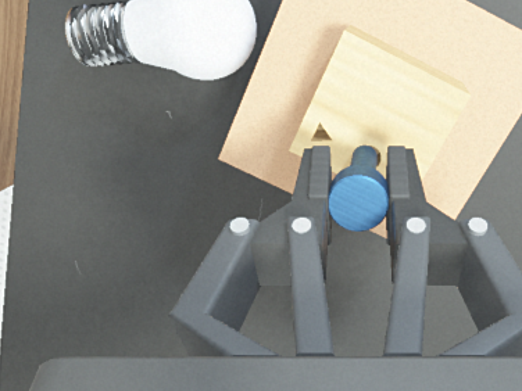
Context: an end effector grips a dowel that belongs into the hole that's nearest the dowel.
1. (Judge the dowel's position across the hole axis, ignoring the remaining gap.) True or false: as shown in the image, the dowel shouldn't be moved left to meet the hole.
True

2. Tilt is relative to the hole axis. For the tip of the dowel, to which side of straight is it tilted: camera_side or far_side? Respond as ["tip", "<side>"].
["tip", "camera_side"]
